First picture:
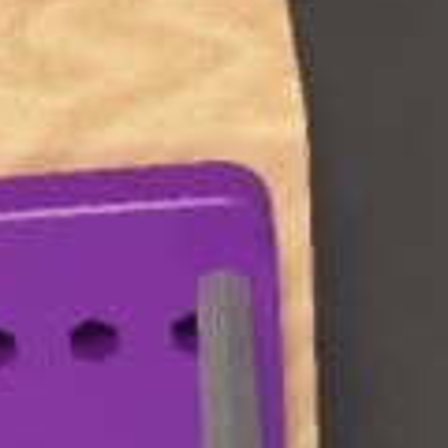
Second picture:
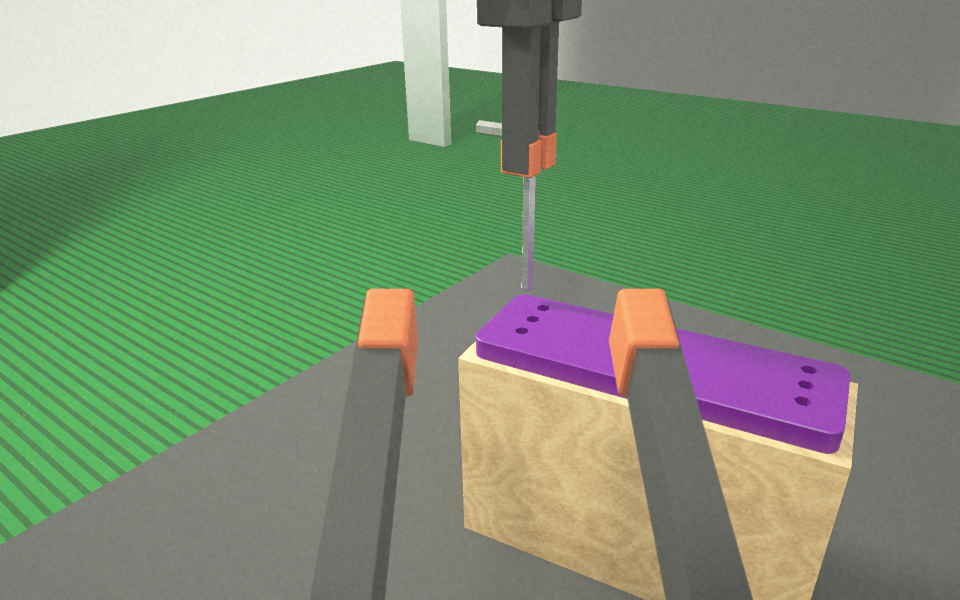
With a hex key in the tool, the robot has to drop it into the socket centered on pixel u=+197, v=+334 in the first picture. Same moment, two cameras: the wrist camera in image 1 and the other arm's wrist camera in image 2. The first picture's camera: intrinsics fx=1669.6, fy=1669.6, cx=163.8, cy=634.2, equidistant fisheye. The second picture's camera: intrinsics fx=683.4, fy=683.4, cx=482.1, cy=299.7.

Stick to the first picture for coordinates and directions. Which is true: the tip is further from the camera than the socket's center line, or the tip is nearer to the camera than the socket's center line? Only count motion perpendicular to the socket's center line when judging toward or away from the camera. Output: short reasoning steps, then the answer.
The first picture: tip at (222, 289), socket at (197, 334)
The second picture: tip at (527, 288), socket at (543, 308)
Let g be the gap along the axis, d the offset away from the first picture's camera, and s the offset to the right in the first picture
s ≈ 3.3 mm
In the first picture it looks -5.1 mm out along the axis: 0.55 g + 0.83 d - 0.01 s = -5.1
In the second picture it looks 9.8 mm out along the axis: 0.88 g - 0.2 d + 0.43 s = 9.8
Solving: g = 7.1 mm, d = -10.8 mm
=> nearer
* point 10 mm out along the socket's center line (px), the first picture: (198, 380)
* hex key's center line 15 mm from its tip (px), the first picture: (226, 362)
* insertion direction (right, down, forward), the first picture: [0.00, -0.69, 0.72]
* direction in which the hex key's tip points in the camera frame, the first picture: [0.00, -0.69, 0.72]
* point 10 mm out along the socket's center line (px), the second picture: (543, 290)
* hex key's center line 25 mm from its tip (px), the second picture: (528, 243)
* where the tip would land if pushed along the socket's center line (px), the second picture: (527, 300)
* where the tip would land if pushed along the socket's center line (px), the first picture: (221, 258)
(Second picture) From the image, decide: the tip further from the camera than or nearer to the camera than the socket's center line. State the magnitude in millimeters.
7.6 mm further
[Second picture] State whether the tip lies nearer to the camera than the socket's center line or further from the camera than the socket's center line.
further
